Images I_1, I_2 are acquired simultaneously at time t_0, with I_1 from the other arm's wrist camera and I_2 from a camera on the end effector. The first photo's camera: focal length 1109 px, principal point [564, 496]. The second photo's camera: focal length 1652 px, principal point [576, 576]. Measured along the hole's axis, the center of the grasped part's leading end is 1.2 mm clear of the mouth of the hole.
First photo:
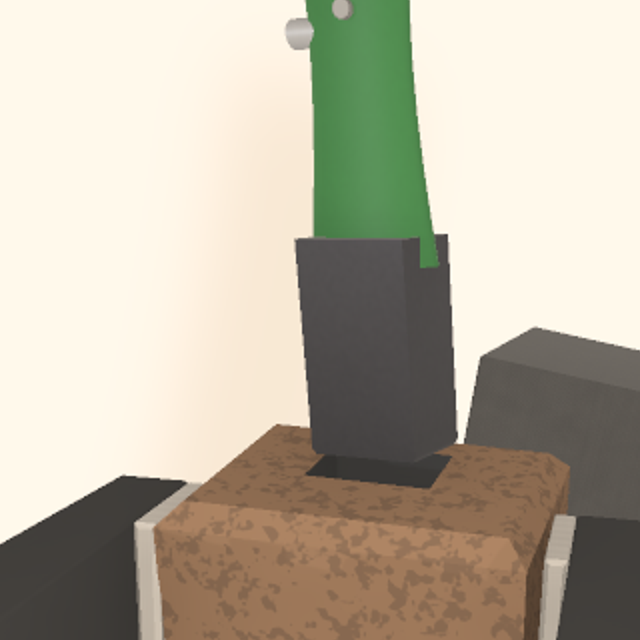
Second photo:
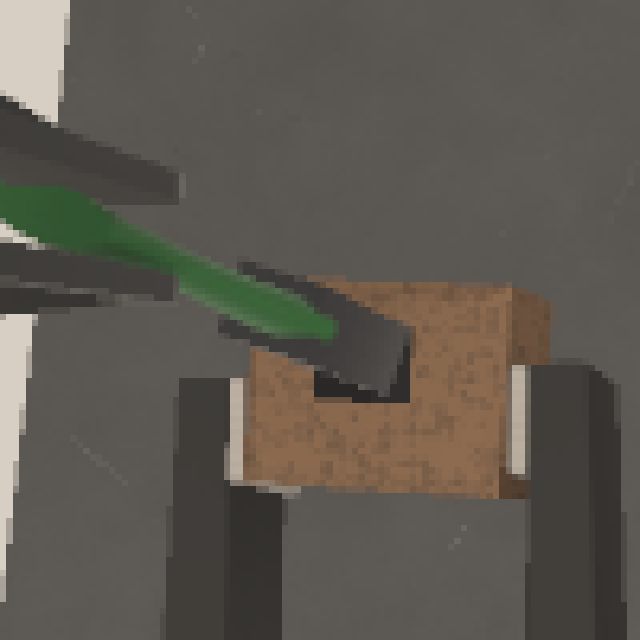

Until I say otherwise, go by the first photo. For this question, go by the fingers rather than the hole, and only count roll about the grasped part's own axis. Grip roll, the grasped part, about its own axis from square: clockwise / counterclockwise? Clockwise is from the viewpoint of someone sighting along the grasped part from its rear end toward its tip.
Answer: Clockwise
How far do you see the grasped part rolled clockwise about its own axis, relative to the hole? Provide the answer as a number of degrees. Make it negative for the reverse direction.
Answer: 14.9
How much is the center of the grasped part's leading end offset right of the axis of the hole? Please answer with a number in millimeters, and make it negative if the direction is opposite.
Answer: 0.6
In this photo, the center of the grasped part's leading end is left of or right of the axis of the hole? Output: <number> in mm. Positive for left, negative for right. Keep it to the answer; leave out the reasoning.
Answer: -0.6
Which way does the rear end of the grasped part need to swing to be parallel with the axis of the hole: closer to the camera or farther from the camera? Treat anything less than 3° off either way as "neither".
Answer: Closer
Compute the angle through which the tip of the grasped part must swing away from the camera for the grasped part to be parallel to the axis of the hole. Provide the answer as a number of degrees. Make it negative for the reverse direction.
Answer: 7.4
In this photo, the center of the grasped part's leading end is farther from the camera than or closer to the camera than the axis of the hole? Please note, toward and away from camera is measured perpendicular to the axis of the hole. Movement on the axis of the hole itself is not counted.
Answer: Farther
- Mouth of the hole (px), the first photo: [380, 465]
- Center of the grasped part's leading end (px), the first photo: [386, 448]
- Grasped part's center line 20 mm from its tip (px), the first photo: [374, 263]
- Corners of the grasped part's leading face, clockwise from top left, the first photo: [316, 453], [361, 436], [454, 444], [413, 462]
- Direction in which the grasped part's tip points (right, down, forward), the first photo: [0.02, 0.96, 0.28]
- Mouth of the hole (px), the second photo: [362, 364]
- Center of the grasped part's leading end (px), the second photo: [360, 348]
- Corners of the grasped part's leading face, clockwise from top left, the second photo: [332, 304], [410, 329], [388, 393], [311, 367]
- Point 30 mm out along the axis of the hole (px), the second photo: [262, 342]
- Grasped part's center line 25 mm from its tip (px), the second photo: [262, 305]
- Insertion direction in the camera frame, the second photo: [0.26, -0.04, 0.96]
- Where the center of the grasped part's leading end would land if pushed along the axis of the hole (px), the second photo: [363, 349]
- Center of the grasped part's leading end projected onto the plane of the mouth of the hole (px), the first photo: [386, 459]
